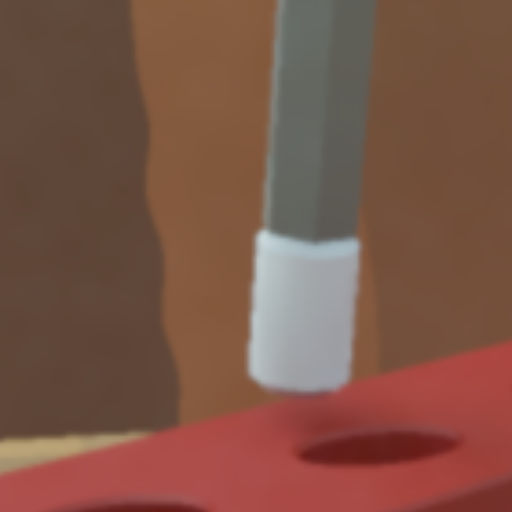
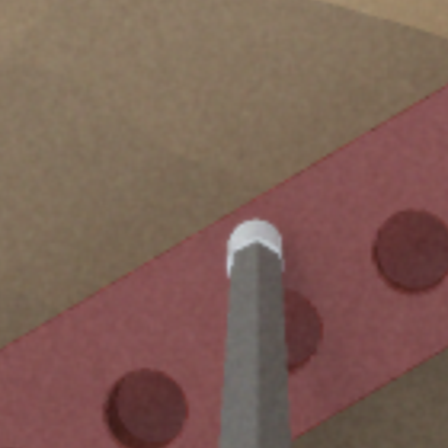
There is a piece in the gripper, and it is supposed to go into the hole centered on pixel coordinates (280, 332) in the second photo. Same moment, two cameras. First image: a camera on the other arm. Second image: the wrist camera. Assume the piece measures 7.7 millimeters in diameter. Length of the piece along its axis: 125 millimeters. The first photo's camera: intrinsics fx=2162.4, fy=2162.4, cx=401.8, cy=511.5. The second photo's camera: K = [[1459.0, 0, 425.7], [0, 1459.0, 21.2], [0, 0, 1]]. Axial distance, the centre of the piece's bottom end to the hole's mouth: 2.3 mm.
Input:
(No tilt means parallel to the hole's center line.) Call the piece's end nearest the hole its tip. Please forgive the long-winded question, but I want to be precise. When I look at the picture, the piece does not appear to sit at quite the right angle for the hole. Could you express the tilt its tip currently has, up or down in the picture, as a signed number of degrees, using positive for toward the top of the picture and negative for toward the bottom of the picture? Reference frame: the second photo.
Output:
+10°
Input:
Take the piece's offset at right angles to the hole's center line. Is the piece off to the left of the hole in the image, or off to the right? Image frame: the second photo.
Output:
It's off to the left.
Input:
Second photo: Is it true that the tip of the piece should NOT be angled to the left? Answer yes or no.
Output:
yes
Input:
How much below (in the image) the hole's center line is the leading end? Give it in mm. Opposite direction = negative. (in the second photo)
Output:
-13.1
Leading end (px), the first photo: (298, 385)
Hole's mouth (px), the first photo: (378, 444)
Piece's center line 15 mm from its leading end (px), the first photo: (312, 196)
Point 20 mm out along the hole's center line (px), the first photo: (355, 166)
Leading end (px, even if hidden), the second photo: (255, 243)
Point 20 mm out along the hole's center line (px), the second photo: (262, 354)
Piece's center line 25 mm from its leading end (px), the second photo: (255, 294)
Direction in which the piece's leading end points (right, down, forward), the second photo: [-0.11, -0.11, 0.99]
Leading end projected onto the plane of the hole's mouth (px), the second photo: (257, 242)
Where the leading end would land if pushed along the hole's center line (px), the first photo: (300, 414)
